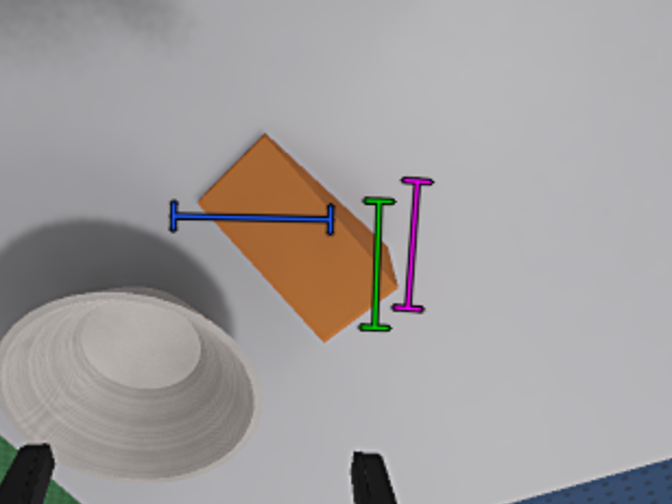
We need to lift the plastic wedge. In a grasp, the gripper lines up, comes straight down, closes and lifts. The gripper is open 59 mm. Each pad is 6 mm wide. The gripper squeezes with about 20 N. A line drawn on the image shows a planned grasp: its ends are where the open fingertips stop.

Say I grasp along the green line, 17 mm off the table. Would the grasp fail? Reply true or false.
true
